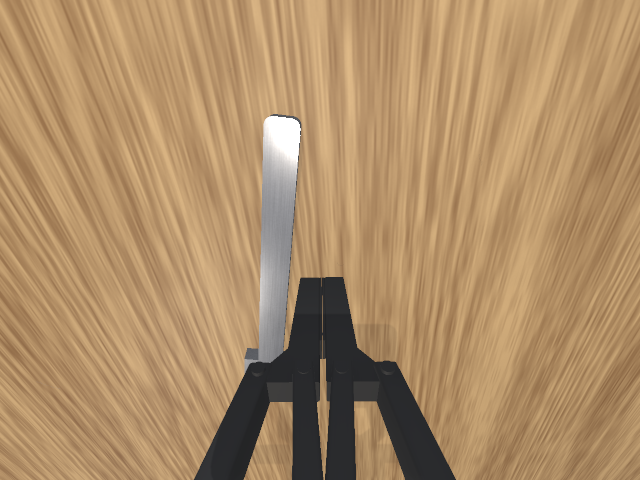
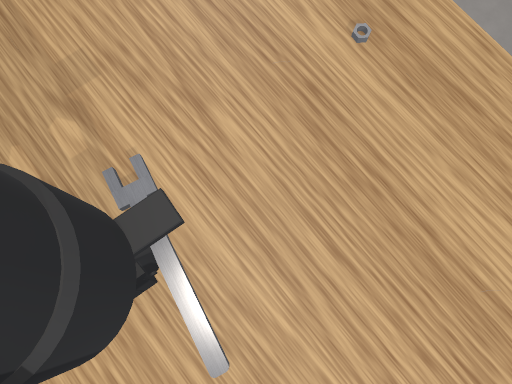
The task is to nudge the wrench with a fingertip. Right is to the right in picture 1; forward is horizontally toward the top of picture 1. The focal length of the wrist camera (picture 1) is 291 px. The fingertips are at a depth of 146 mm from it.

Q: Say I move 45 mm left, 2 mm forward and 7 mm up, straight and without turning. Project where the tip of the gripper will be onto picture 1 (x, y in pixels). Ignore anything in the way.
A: [228, 291]

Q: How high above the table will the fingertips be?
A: 12 mm

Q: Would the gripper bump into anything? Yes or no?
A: Yes

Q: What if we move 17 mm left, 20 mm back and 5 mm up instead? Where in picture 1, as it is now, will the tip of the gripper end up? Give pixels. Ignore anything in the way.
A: [288, 321]

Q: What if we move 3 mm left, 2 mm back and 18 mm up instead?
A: [315, 314]

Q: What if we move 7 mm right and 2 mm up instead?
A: [336, 288]

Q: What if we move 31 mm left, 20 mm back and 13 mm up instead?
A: [259, 334]

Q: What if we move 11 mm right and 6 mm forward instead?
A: [344, 275]
